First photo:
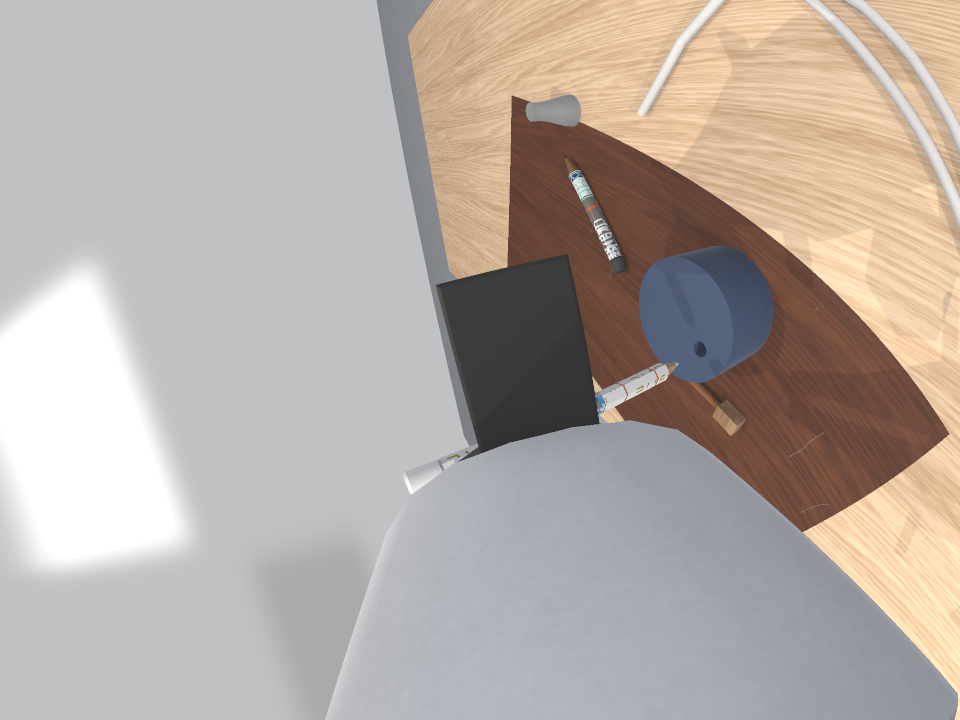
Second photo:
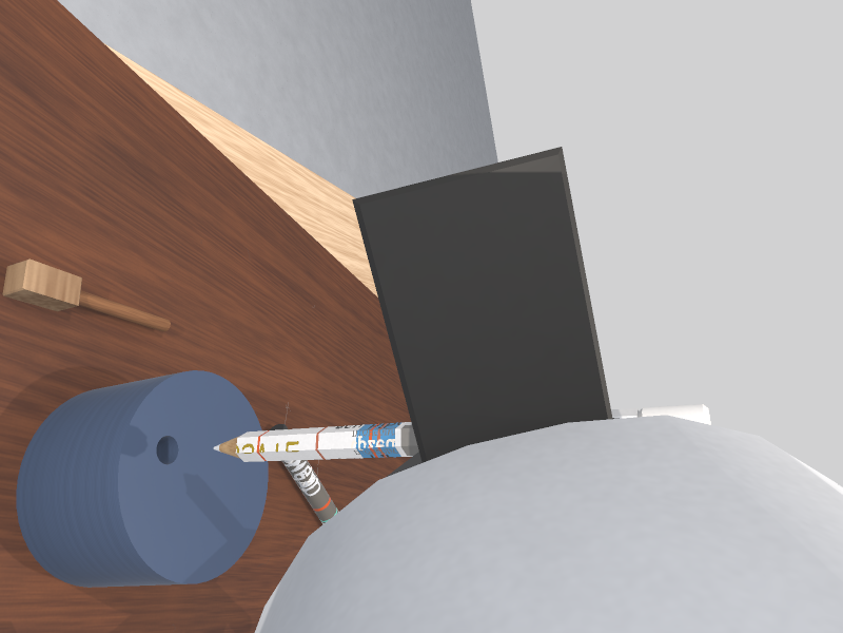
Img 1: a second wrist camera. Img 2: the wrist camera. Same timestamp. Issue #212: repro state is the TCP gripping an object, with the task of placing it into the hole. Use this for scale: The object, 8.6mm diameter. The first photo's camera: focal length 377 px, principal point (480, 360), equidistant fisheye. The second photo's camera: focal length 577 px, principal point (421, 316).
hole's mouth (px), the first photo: (699, 349)
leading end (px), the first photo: (678, 363)
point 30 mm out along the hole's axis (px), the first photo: (661, 368)
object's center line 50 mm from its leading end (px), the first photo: (603, 400)
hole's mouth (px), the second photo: (167, 450)
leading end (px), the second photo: (214, 448)
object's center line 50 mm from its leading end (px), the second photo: (355, 441)
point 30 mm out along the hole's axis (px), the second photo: (244, 439)
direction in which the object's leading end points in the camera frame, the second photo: [-0.89, 0.13, 0.43]
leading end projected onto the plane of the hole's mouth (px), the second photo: (159, 455)
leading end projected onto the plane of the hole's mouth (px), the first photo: (704, 349)

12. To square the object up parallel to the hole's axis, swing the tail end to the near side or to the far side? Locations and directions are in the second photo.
far side

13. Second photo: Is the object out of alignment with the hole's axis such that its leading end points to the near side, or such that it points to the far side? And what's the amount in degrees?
far side, 5°

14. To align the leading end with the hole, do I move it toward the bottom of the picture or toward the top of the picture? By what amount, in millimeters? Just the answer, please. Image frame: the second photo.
up, 1 mm

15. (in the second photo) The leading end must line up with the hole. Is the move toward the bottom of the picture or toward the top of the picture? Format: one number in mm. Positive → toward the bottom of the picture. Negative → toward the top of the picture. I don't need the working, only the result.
-1

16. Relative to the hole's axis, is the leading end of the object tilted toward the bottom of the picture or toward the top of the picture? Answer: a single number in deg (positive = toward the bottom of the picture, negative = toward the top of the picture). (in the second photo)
-4

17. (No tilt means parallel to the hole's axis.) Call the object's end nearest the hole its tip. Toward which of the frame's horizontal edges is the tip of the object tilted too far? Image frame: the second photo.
Toward the top edge

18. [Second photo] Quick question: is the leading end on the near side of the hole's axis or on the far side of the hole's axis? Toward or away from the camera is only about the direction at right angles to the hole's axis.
near side

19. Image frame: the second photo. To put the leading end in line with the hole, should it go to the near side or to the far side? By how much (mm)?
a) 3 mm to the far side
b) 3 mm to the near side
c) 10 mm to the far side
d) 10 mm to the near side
a

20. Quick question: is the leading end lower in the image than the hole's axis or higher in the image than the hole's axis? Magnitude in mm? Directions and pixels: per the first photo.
lower, 1 mm
